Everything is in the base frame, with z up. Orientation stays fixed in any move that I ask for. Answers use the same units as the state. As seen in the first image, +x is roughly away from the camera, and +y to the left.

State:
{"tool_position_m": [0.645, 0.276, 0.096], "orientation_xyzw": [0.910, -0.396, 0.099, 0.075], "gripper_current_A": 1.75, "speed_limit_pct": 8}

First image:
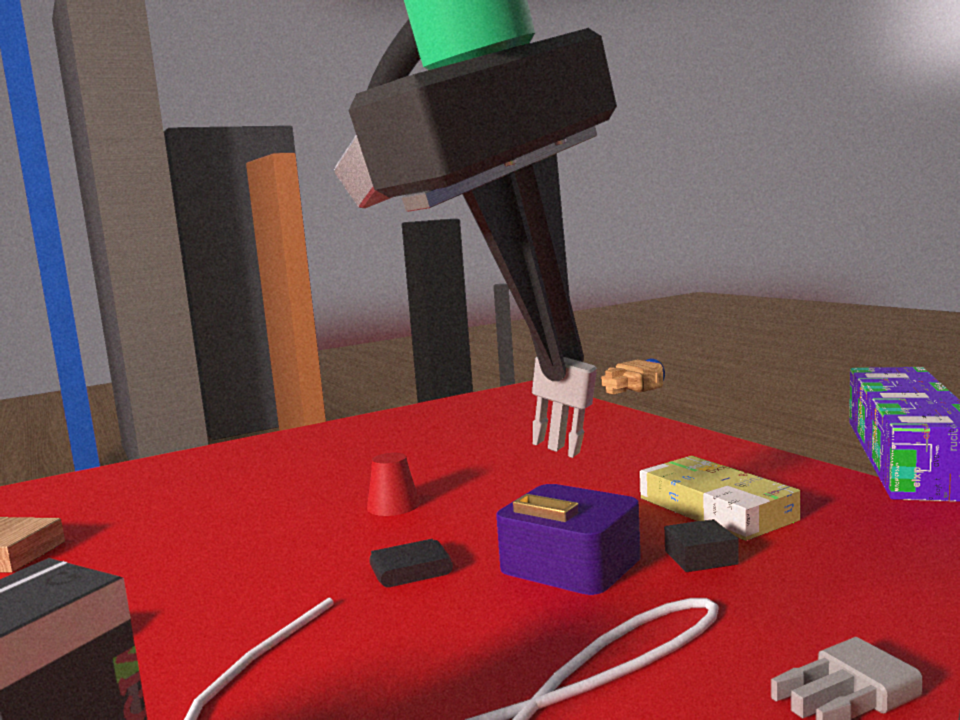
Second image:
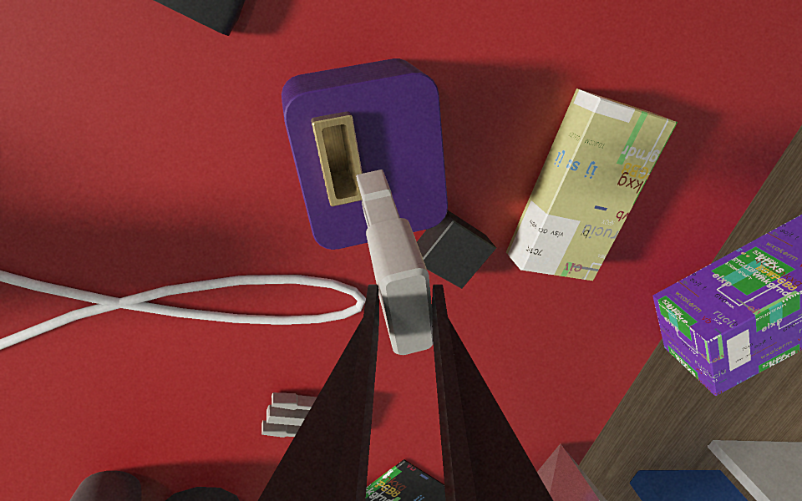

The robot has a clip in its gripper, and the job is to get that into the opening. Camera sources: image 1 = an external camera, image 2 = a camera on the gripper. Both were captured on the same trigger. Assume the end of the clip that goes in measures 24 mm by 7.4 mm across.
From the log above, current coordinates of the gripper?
[0.645, 0.276, 0.096]
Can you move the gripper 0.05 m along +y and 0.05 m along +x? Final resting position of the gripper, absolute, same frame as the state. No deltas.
[0.695, 0.326, 0.096]
